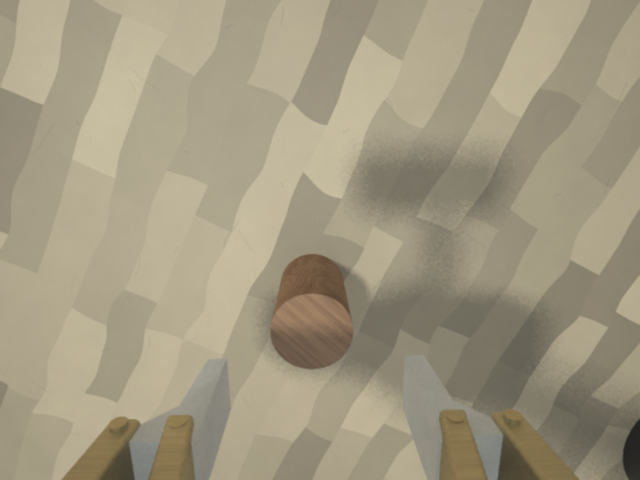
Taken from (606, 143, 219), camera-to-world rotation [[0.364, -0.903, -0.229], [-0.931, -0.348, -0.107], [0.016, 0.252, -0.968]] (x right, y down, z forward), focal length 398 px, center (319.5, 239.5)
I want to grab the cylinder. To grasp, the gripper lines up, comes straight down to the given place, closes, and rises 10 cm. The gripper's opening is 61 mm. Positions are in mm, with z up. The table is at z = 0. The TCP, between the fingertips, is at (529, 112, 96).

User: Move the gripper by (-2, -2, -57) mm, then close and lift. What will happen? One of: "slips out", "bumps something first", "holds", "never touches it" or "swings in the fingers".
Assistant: holds

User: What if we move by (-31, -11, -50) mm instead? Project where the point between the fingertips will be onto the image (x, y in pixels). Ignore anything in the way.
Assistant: (314, 380)

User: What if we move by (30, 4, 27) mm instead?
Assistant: (343, 348)
